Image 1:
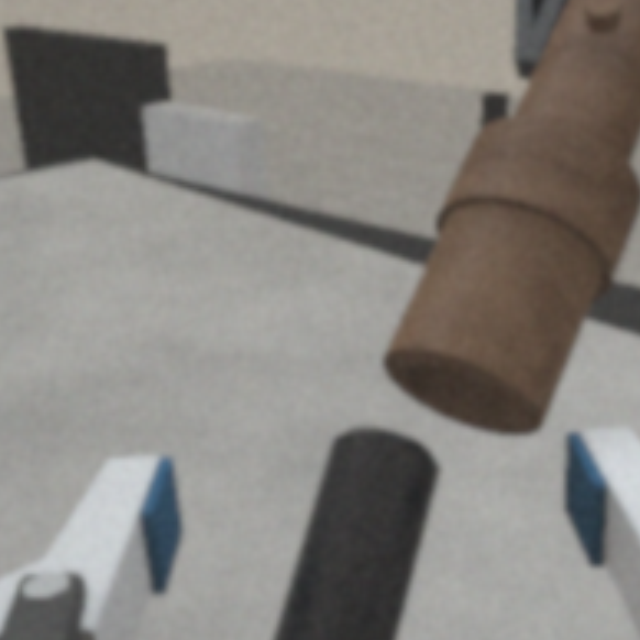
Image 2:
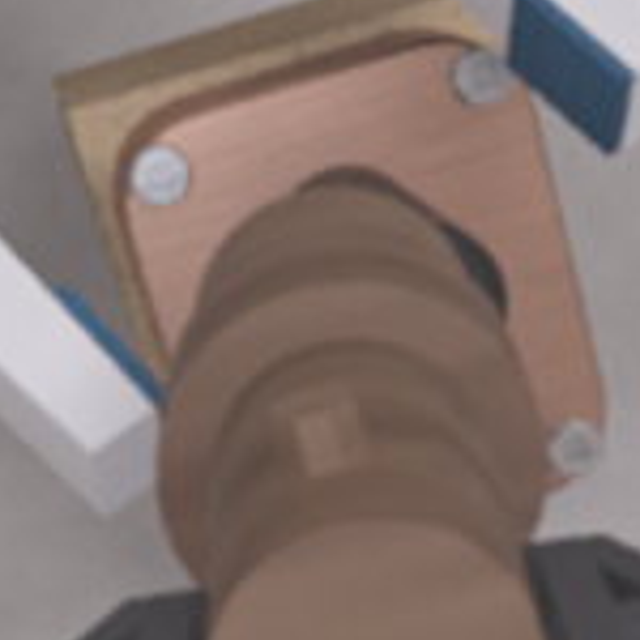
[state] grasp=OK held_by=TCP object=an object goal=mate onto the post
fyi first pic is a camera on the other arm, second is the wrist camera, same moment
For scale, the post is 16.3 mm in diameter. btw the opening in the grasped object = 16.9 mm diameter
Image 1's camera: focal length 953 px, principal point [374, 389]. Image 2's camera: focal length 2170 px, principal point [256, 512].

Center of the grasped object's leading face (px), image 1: [460, 395]
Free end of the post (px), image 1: [389, 443]
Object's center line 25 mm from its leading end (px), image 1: [522, 252]
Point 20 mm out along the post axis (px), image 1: [423, 321]
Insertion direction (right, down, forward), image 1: [-0.26, 0.91, -0.33]
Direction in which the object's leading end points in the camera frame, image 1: [-0.40, 0.86, -0.31]
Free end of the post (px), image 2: [427, 314]
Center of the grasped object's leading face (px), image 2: [333, 324]
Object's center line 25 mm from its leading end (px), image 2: [344, 413]
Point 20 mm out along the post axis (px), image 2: [475, 360]
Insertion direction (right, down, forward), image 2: [-0.13, -0.28, 0.95]
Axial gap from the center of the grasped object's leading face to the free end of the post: 7.8 mm
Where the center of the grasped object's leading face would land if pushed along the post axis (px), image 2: [319, 307]
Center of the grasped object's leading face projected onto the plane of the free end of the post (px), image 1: [447, 446]
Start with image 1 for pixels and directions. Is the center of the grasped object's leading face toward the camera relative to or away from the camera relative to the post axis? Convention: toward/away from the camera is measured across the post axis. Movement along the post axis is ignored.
Toward
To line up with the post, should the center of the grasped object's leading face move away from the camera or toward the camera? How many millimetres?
5.9 mm away
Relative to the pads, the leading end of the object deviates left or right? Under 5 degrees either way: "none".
none
